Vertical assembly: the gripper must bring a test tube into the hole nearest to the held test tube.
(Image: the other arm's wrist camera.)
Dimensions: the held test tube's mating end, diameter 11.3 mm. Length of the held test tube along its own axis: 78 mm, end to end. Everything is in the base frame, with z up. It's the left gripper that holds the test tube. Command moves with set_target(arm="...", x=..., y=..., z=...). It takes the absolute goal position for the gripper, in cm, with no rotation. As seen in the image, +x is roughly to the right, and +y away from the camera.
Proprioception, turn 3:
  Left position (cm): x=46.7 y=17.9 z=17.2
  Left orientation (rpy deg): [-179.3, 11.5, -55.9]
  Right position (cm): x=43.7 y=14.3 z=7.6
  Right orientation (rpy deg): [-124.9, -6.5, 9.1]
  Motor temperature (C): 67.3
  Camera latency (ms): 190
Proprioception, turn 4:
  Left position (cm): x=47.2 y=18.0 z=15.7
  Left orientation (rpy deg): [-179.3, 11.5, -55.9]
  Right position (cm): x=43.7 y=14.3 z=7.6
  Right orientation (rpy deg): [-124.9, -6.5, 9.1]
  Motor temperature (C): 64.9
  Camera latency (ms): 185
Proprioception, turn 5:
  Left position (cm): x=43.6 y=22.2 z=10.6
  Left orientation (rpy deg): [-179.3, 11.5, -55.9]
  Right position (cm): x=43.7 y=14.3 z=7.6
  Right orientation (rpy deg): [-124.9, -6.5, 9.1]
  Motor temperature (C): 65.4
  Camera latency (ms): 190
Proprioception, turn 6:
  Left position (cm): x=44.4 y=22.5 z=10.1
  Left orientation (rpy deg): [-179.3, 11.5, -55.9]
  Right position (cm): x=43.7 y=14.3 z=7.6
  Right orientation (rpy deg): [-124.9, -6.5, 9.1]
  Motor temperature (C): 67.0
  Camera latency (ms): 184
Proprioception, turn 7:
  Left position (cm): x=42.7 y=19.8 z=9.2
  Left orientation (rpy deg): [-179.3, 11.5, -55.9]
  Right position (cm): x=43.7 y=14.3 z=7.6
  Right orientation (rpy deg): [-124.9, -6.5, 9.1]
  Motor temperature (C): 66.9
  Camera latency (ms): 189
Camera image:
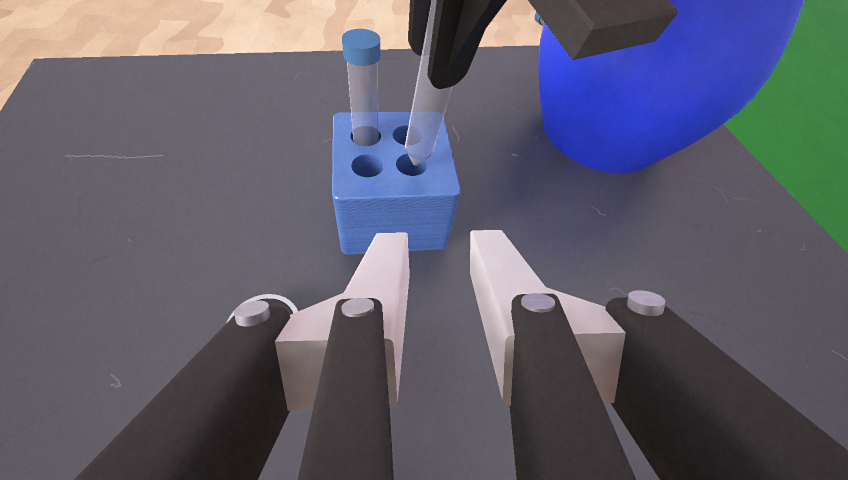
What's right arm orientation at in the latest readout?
[-124.9, -6.5, 9.1]
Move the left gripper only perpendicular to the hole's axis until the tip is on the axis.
set_target(arm="left", x=42.5, y=20.0, z=9.2)
